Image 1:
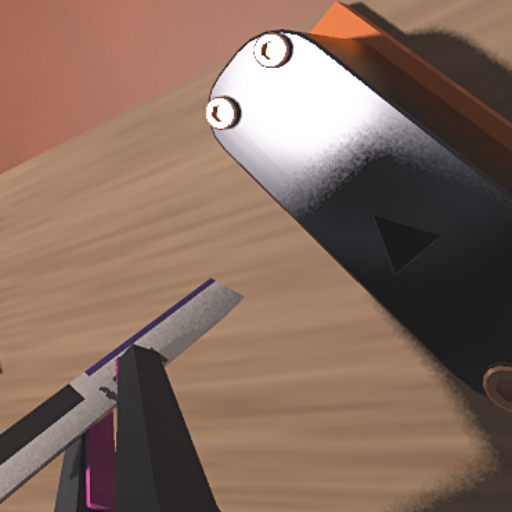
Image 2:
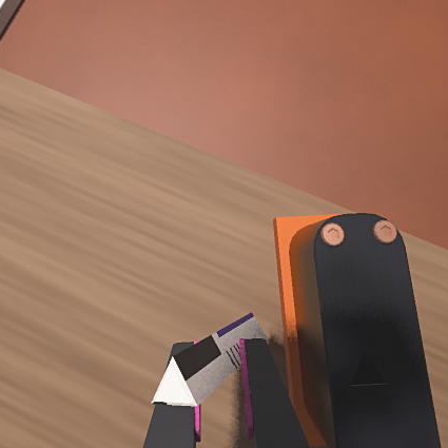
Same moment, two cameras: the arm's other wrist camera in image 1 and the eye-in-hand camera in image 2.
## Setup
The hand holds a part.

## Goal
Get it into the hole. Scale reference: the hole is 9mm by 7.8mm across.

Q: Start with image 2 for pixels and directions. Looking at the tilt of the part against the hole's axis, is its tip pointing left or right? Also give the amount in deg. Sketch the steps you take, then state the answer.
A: Tip at (253, 329)
50 mm back along its center line: (179, 384)
If it were straight, that would be at (283, 385)
The difference has a component of 104.0 px left
At about 6.82 px/mm, that's 104.0 / 6.82 = 15.2 mm
Its tail end leans asin(15.2 / 50) = 18° that way, so its tip points right
=> Right, 18 degrees
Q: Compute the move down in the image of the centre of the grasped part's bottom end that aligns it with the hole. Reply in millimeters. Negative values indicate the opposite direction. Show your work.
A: Tip at (253, 329), hole at (367, 372)
Gap along the axis ≈ 2.3 mm
Pushed straight in, it lands at (252, 328)
Its miss has a component of 44.3 px up in the image
Scale that way ≈ 4.29 px/mm
Offset = 44.3 / 4.29 = 10.3 mm
=> +10.3
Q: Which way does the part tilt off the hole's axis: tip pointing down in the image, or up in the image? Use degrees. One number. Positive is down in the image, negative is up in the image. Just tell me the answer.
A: -1
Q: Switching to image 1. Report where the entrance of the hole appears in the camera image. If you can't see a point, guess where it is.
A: (402, 242)
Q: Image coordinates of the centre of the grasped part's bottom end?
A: (228, 295)
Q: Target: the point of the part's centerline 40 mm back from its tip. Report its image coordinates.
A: (52, 436)
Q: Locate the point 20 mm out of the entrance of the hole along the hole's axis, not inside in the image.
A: (370, 281)
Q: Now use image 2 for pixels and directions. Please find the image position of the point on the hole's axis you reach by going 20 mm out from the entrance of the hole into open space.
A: (401, 397)
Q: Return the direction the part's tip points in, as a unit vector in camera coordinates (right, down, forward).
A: [0.32, 0.26, 0.91]
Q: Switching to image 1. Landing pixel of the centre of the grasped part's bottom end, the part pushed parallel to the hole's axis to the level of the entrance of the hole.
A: (234, 291)
